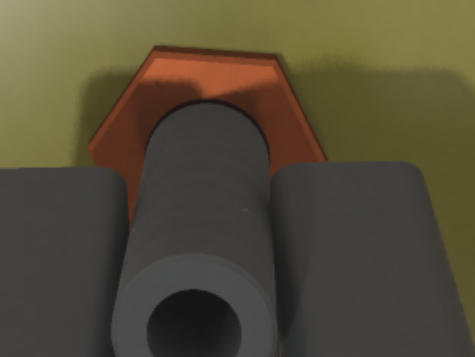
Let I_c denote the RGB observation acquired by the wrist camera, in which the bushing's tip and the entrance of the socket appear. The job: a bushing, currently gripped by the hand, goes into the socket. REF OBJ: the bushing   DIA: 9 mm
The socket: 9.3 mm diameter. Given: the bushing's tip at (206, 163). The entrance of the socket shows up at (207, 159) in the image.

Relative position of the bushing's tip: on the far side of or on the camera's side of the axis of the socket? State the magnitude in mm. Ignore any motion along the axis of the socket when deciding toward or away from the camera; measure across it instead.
Camera's side, 0.1 mm
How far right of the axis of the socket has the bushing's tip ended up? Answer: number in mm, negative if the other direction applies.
0.0
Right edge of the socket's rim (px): (270, 165)
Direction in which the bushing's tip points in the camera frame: [0.04, -0.18, 0.98]
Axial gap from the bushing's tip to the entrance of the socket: 1.1 mm
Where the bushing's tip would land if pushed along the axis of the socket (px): (207, 158)
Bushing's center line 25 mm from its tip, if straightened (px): (194, 303)
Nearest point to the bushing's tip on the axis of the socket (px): (206, 163)
